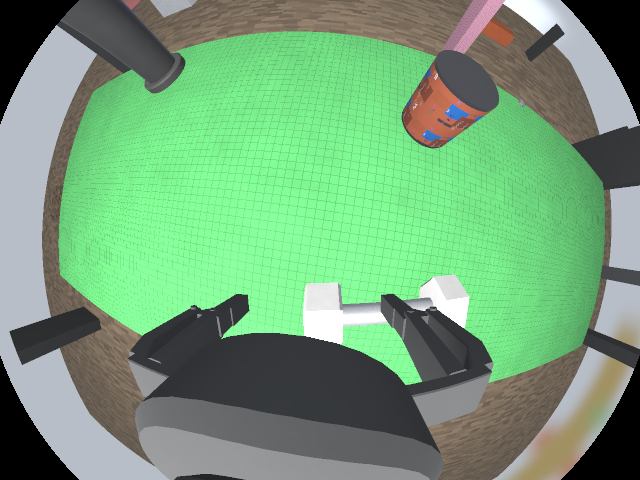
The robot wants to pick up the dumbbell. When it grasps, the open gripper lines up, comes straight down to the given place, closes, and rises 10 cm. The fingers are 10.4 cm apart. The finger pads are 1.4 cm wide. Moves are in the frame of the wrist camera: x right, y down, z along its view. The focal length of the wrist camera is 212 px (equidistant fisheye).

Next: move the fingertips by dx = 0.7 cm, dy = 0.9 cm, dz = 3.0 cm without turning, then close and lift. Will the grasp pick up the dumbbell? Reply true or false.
false

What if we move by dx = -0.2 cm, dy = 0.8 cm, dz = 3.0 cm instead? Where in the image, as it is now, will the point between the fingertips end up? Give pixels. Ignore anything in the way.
(312, 303)

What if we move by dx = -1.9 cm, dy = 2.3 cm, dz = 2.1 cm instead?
(292, 321)
